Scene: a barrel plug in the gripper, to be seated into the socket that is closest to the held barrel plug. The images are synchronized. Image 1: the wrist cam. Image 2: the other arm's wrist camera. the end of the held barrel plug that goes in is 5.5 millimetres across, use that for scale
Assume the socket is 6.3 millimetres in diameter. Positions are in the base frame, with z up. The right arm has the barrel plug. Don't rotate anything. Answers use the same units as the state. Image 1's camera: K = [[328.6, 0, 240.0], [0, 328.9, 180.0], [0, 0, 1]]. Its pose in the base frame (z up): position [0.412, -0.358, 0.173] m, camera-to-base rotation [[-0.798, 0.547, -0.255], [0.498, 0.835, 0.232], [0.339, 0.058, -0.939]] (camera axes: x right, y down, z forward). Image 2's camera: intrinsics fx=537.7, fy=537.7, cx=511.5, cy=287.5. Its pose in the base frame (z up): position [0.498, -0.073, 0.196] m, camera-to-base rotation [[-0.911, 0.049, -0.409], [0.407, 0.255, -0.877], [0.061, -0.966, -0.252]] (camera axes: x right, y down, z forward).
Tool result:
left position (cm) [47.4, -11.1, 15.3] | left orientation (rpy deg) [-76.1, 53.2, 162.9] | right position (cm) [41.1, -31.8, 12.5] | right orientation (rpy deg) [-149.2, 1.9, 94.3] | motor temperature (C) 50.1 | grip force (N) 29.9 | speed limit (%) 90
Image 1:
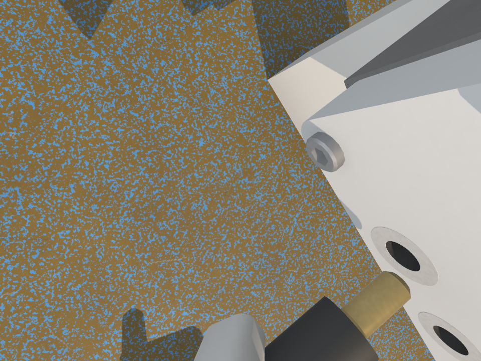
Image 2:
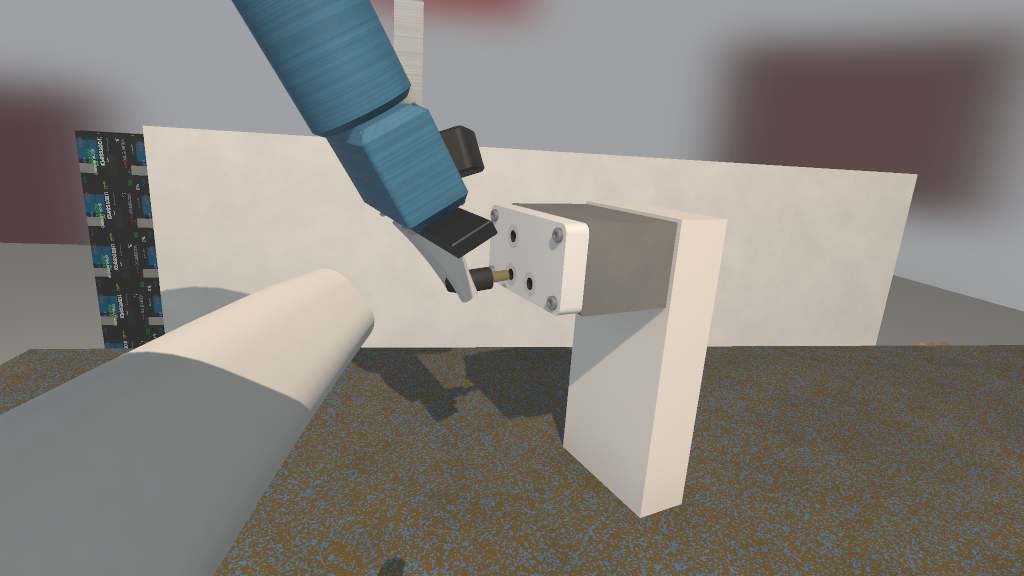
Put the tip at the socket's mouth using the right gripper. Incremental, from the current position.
[-0.3, -0.3, -0.1]
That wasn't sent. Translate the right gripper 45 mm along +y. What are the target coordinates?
[41.1, -27.3, 12.5]
